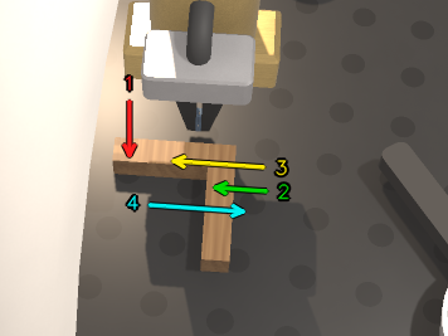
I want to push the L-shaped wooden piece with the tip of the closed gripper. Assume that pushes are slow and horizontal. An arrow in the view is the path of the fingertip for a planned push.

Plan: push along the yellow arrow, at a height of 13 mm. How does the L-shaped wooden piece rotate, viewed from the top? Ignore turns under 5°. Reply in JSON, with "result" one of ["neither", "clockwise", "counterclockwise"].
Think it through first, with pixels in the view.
The push goes from (263, 167) to (174, 161).
In the view, it goes mostly left.
The center of mass is at (193, 186).
The push's line passes above the center of mass.
Pushing left, above the center of mass, turns it counterclockwise.
Answer: {"result": "counterclockwise"}
